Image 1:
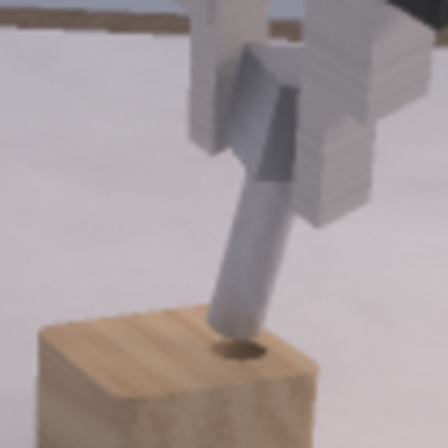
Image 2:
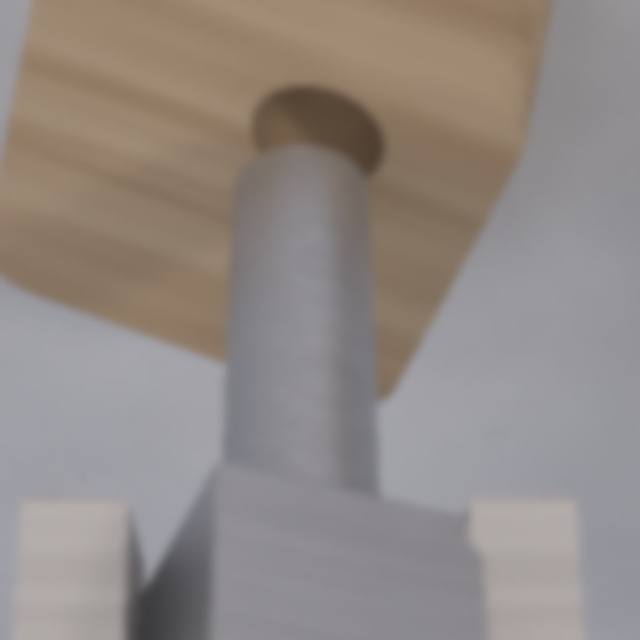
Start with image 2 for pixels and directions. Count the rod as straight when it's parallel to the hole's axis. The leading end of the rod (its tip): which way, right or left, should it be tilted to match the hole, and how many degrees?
Right, 13°

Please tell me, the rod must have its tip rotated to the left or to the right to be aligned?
To the right.

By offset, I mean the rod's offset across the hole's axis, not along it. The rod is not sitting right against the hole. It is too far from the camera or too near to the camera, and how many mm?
Too far from the camera, by 1.7 mm.

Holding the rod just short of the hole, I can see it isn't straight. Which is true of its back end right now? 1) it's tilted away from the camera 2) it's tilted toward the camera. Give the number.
2

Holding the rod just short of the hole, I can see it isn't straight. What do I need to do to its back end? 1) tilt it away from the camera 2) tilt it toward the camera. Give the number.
1
